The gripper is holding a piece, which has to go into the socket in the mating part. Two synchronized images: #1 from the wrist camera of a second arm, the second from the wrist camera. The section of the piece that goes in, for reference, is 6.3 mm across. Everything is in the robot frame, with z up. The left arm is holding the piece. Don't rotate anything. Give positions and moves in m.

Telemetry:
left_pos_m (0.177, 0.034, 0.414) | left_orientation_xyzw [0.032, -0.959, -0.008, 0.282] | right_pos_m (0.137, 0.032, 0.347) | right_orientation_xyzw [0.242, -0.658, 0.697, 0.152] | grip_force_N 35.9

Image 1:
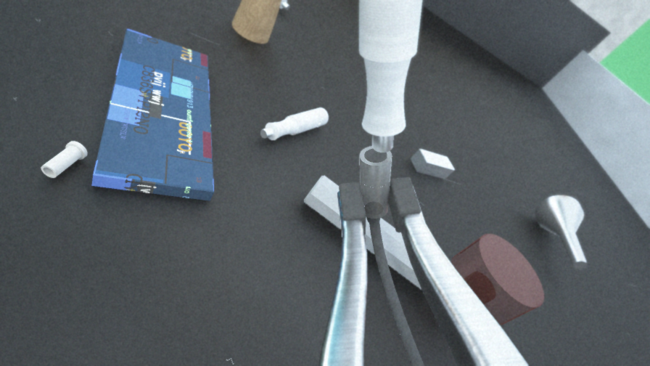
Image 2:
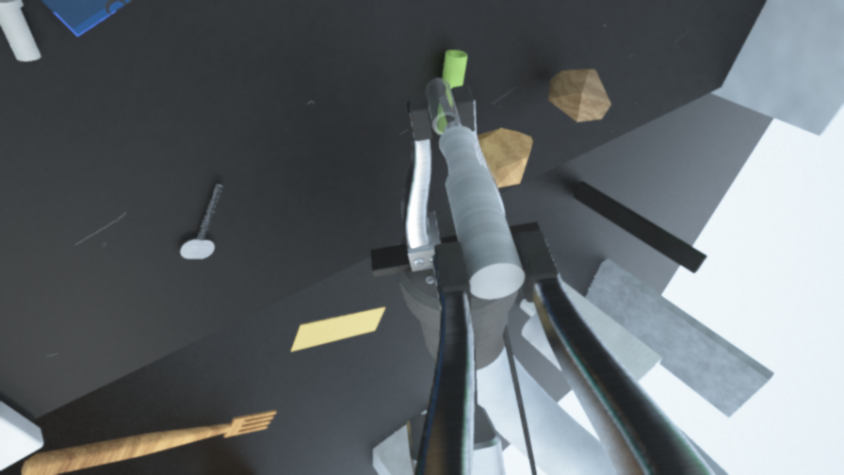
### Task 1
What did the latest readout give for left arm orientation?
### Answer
[0.032, -0.959, -0.008, 0.282]

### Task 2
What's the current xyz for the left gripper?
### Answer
(0.177, 0.034, 0.414)

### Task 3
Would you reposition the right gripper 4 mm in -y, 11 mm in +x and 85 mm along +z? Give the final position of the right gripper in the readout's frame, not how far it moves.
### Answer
(0.148, 0.028, 0.432)
